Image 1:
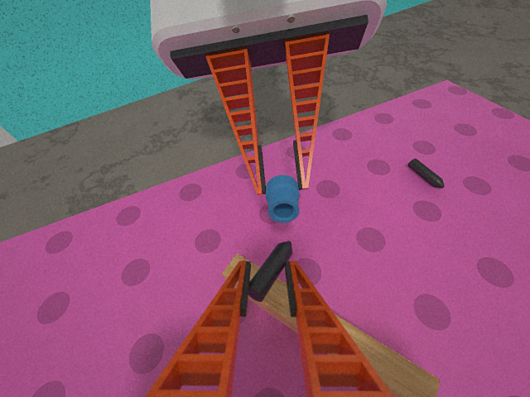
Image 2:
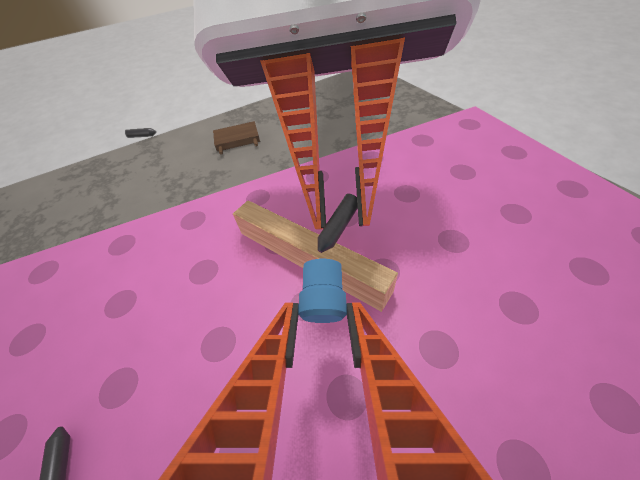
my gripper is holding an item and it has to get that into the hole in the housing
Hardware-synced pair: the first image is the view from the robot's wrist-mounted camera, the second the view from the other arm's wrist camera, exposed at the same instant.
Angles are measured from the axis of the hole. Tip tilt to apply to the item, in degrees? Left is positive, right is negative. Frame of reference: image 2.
-31°
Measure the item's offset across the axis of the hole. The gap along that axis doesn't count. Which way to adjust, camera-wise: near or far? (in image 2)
Near.
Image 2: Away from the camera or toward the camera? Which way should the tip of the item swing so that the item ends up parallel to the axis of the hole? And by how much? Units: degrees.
toward, 5°
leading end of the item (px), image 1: (289, 242)
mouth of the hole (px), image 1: (283, 212)
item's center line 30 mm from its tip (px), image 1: (260, 285)
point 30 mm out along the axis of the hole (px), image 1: (287, 256)
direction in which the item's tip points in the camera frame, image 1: [0.53, -0.55, 0.64]
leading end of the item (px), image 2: (319, 251)
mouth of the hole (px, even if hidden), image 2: (322, 266)
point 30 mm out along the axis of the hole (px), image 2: (322, 210)
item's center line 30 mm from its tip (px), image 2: (348, 207)
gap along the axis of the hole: 12.7 mm
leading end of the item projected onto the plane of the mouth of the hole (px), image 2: (319, 274)
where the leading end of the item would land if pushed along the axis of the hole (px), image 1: (287, 225)
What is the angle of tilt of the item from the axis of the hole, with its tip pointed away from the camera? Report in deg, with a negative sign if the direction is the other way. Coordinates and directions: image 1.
4
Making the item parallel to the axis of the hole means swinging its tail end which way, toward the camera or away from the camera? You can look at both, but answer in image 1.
away
